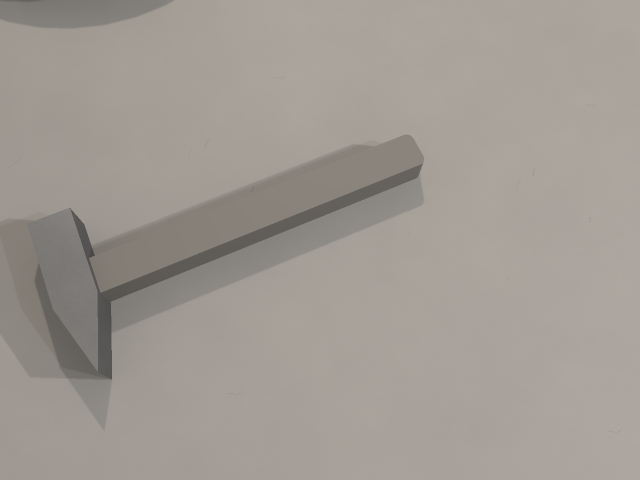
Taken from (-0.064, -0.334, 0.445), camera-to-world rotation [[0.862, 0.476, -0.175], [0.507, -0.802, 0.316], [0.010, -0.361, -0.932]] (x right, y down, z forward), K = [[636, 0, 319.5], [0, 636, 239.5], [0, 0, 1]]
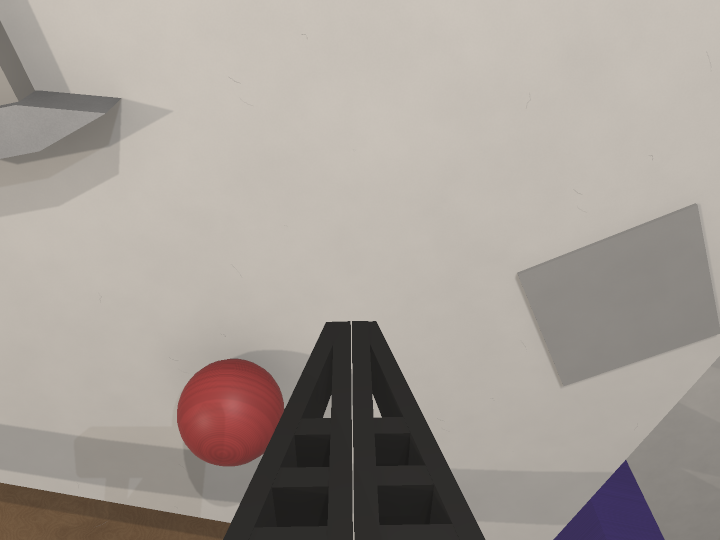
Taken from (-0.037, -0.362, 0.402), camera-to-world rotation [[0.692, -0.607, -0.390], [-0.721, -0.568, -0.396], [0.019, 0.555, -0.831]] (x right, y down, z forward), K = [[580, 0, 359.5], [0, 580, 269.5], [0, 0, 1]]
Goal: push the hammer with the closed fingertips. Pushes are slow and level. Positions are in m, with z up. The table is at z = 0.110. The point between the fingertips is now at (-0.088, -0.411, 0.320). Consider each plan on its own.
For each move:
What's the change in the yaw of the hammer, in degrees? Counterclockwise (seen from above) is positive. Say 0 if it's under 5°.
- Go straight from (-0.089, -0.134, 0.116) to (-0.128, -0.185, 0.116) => 0
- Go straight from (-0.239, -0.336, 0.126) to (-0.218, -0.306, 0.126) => 0
